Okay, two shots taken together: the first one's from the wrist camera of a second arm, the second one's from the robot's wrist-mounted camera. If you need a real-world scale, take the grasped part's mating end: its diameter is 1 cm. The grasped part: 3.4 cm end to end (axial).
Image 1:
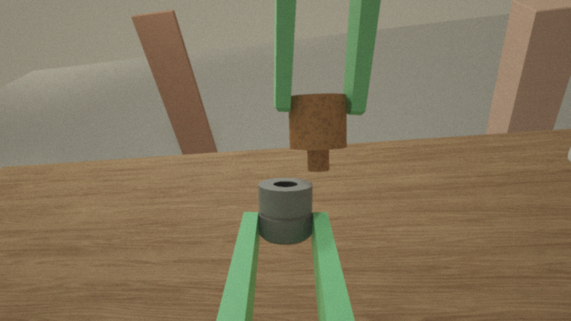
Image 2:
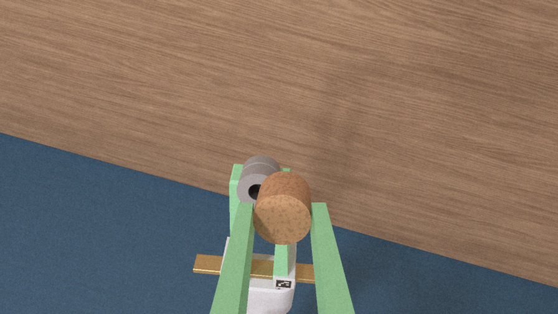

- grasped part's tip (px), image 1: (318, 170)
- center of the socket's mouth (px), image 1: (285, 184)
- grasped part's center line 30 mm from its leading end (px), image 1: (317, 104)
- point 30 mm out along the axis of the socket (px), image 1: (285, 115)
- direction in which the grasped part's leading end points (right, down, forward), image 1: [0.03, 0.99, 0.11]
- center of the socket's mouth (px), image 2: (257, 192)
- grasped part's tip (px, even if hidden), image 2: (286, 184)
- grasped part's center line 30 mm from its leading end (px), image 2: (282, 215)
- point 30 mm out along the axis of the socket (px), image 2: (250, 226)
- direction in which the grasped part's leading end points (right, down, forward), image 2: [0.08, -0.39, 0.92]
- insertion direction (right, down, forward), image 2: [0.06, -0.46, 0.89]
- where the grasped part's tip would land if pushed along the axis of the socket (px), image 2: (286, 180)
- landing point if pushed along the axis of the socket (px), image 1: (318, 179)
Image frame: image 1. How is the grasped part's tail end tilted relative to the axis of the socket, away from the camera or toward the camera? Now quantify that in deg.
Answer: away, 4.2°
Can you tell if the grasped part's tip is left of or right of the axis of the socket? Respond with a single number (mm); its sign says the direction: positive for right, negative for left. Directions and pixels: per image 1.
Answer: 14.8
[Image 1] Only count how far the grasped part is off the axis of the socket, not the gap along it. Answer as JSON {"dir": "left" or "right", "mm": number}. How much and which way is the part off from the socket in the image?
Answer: {"dir": "right", "mm": 14.8}
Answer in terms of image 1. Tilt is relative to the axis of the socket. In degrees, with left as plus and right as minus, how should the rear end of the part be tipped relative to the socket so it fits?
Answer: -1.9°
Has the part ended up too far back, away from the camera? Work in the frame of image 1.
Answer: Yes
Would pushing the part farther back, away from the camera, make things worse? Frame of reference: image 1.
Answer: Yes
